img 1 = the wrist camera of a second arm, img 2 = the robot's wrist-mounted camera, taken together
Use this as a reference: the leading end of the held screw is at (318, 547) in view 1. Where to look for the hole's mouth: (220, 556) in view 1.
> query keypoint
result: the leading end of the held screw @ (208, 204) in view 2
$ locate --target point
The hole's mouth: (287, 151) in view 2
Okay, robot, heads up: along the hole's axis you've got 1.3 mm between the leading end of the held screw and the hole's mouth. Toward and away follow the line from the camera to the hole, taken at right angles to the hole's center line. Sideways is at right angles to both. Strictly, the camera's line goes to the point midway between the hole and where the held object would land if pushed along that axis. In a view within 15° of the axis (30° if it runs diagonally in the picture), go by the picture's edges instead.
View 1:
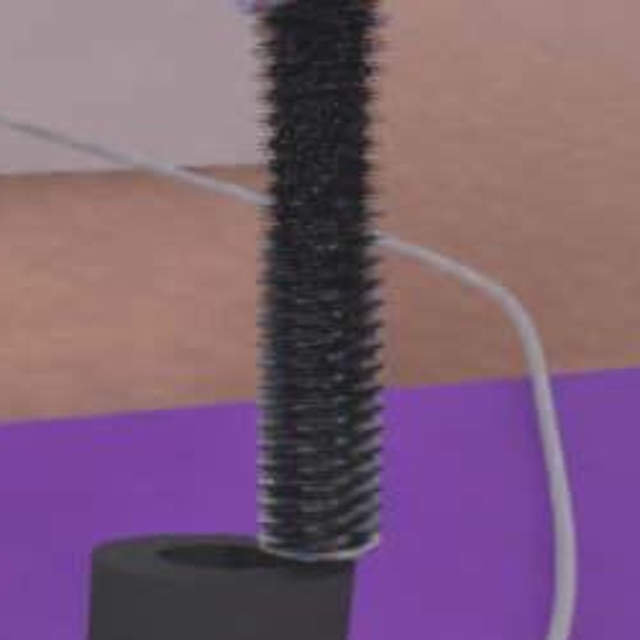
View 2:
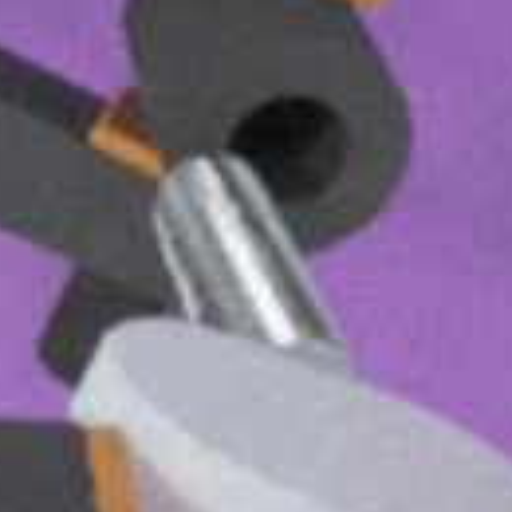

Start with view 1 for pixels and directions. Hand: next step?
Swing the held screw's rear end 5.4° right and 5.7° farther from the camera, pivoting on its tip. Shift the held screw 6.3 mm left and 1.9 mm farther from the camera. Then guide it straight in.
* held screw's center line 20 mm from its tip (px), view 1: (318, 230)
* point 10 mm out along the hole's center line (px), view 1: (232, 409)
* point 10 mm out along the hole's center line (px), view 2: (315, 217)
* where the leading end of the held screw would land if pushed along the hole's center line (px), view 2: (205, 195)
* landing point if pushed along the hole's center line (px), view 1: (316, 566)
